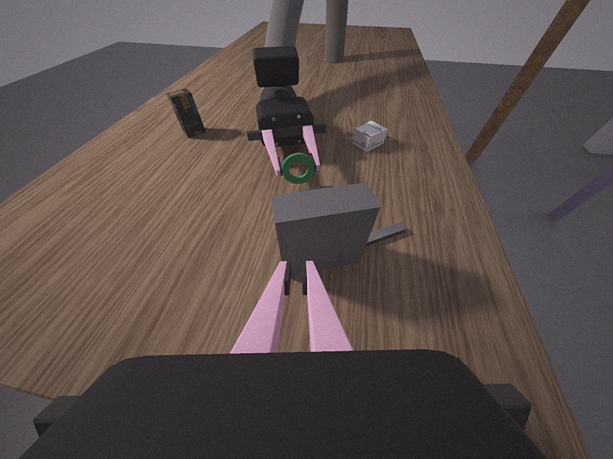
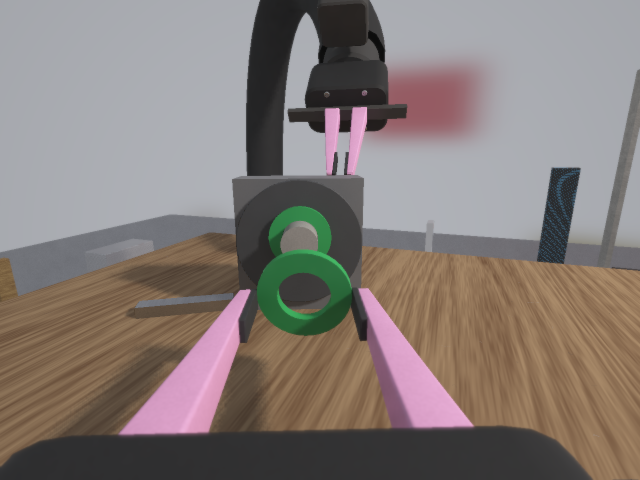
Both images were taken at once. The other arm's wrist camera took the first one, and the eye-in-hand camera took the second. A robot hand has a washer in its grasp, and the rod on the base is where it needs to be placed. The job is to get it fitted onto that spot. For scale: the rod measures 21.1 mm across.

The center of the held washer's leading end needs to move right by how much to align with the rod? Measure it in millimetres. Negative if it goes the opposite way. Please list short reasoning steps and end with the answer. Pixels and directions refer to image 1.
Leading end at (298, 170), rod at (312, 199)
Gap along the axis ≈ 54.6 mm
Pushed straight on, it lands at (308, 203)
Its miss has a component of 4.8 px left
Scale that way ≈ 1.01 px/mm
Offset = 4.8 / 1.01 = 4.8 mm
Answer: 4.8
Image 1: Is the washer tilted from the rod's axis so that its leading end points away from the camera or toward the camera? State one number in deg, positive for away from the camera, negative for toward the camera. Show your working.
Leading end at (298, 170)
10 mm back along its center line: (297, 165)
If it were straight, that would be at (297, 164)
The difference has a component of 1.0 px away from the camera
At about 0.7 px/mm, that's 1.0 / 0.7 = 1.4 mm
Its back end leans asin(1.4 / 10) = 8° that way, so its leading end points toward the camera
Answer: -8
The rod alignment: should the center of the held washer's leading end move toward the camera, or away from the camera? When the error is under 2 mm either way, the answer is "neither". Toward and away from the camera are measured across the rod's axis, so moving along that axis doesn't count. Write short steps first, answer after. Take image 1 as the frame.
Image 1: leading end at (298, 170), rod at (312, 199)
Image 2: leading end at (304, 291), rod at (299, 245)
Let g be the gap along the axis, d the offset away from image 1's camera, and s the offset to the right in image 1
s ≈ -4.8 mm
In image 1 it looks 36.8 mm out along the axis: 0.72 g - 0.69 d - 0.01 s = 36.8
In image 2 it looks 18.5 mm out along the axis: 0.26 g + 0.96 d - 0.08 s = 18.5
Solving: g = 54.9 mm, d = 4.0 mm
Answer: Toward
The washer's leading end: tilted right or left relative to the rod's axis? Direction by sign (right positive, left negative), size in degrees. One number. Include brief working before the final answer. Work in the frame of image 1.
Leading end at (298, 170)
10 mm back along its center line: (297, 165)
If it were straight, that would be at (297, 164)
The difference has a component of 0.3 px right
At about 0.85 px/mm, that's 0.3 / 0.85 = 0.4 mm
Its back end leans asin(0.4 / 10) = 2° that way, so its leading end points left
Answer: -2
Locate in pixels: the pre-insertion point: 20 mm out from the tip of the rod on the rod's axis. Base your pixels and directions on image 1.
(308, 186)
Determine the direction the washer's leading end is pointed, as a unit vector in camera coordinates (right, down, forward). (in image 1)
[0.13, 0.69, -0.71]
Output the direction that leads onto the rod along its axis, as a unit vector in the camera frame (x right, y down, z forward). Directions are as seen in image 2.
[-0.03, -0.25, 0.97]
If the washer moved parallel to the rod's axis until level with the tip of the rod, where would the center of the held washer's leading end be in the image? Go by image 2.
(306, 253)
